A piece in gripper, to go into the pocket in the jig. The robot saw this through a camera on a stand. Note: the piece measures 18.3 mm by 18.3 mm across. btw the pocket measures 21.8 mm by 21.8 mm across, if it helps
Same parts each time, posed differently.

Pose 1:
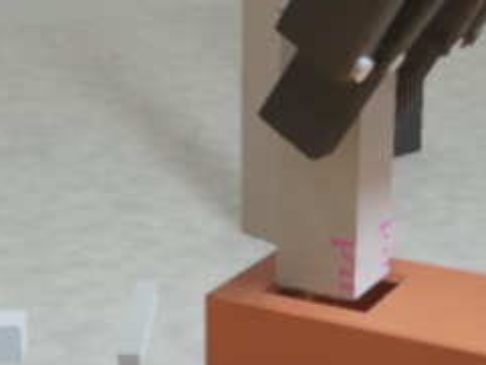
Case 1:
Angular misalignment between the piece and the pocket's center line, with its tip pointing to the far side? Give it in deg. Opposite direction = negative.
0
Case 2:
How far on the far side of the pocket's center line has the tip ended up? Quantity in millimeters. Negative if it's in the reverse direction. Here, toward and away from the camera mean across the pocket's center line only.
-1.0
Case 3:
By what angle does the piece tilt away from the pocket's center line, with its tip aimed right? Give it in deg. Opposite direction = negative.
0
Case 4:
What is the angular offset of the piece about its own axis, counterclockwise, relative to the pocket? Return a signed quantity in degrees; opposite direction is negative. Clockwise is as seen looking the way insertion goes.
0
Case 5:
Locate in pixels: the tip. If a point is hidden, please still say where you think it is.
[332, 280]
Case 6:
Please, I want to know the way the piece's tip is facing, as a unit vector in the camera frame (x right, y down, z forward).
[-0.02, 0.97, 0.26]

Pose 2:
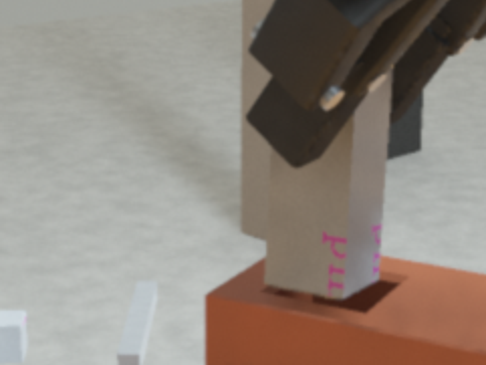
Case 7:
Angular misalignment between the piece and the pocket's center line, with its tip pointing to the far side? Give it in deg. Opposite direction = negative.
-6
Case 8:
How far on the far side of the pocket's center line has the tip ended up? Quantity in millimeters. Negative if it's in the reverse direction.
-5.7
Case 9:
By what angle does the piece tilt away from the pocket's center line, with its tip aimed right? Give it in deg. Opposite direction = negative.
-2
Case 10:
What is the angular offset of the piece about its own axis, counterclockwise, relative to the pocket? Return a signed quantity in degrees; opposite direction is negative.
-1
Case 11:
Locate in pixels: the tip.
[322, 284]
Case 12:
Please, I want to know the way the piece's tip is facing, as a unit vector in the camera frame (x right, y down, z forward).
[-0.05, 0.99, 0.16]

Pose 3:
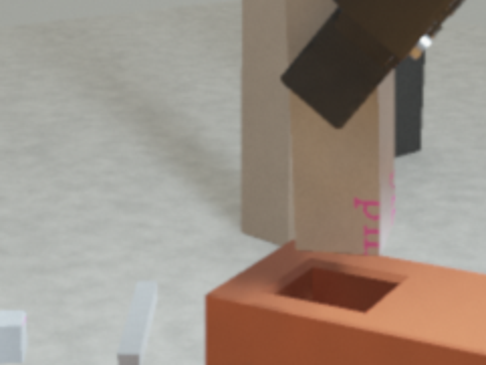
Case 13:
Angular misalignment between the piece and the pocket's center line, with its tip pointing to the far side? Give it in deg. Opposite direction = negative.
+7
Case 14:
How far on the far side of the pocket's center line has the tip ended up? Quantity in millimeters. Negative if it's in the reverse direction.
+2.3
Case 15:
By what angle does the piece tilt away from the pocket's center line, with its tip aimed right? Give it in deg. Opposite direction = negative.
+3
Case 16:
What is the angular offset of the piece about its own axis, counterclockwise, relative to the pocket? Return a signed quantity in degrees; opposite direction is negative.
+13
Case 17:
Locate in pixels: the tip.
[346, 236]
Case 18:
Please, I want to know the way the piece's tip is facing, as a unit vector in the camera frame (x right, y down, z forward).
[0.04, 0.93, 0.37]

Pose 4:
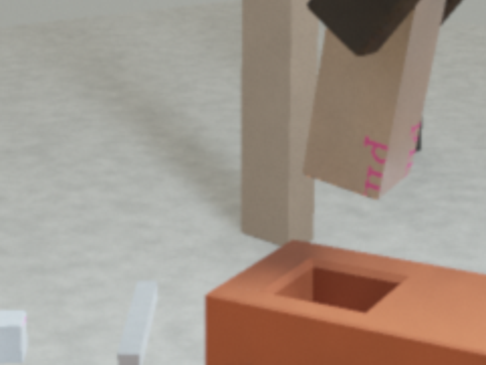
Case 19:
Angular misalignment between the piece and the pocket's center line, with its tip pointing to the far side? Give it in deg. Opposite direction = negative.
+9
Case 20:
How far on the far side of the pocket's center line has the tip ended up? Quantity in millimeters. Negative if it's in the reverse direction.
+9.5
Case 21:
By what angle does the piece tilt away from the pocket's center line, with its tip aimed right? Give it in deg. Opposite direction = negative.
-8
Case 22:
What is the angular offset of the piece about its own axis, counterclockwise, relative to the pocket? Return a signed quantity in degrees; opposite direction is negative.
0
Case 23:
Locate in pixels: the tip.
[356, 175]
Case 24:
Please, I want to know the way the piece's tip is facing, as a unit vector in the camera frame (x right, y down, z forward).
[-0.14, 0.90, 0.41]

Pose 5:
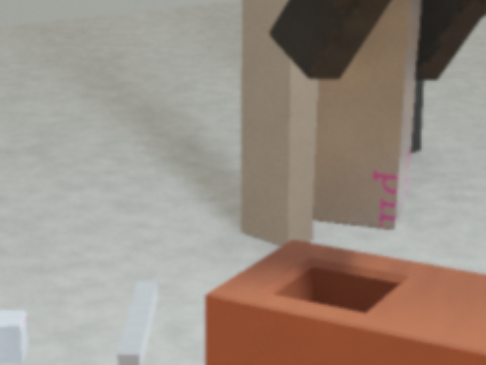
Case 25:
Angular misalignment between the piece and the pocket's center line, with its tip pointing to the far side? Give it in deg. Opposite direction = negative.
+5
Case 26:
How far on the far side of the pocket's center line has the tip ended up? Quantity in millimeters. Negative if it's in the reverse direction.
+11.7
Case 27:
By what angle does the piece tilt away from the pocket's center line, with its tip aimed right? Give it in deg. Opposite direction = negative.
-1
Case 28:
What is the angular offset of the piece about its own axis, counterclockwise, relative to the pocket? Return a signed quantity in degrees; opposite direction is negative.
+13
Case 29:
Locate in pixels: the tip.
[360, 211]
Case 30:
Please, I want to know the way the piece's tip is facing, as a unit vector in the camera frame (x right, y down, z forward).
[-0.03, 0.94, 0.35]

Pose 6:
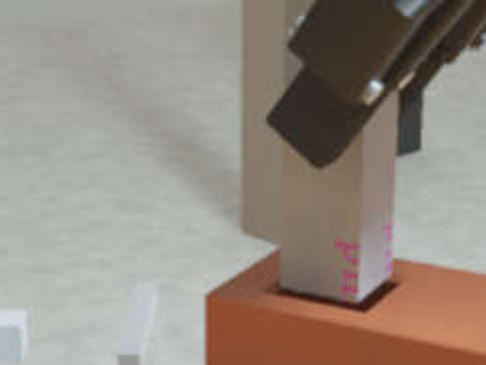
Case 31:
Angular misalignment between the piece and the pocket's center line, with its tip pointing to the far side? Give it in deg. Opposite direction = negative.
0
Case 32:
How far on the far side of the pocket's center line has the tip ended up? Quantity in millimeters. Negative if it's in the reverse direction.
0.0
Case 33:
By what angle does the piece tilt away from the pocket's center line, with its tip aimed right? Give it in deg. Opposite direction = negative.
0
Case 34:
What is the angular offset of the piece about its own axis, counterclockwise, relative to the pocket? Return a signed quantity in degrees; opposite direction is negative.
0
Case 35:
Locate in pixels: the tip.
[336, 283]
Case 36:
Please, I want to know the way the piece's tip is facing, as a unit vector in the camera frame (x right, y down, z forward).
[-0.01, 0.96, 0.26]

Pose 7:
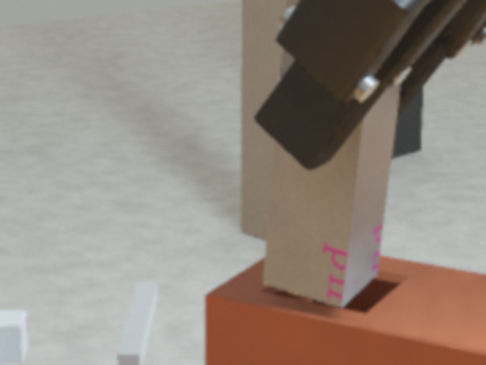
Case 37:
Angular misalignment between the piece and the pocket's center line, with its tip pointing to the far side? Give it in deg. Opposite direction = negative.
+6
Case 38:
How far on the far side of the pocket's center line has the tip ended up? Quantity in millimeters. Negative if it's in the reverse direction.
-6.9
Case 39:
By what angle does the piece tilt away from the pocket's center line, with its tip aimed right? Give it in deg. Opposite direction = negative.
-4
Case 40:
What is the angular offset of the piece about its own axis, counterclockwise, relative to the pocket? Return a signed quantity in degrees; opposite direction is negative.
0
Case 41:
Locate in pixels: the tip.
[320, 281]
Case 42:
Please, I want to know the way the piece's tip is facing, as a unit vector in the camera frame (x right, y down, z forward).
[-0.08, 0.93, 0.36]

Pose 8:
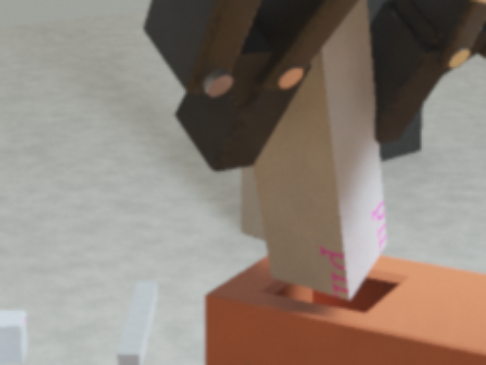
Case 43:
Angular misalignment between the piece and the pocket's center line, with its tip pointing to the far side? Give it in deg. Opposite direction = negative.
+23
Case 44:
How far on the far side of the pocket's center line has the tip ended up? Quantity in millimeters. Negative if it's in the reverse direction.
-5.9
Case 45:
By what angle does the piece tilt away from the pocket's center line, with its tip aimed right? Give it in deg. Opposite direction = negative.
+6
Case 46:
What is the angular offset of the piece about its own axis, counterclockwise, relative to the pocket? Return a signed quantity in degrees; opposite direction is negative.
-2
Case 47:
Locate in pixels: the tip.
[329, 262]
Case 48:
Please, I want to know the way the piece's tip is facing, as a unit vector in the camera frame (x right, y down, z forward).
[0.11, 0.79, 0.61]
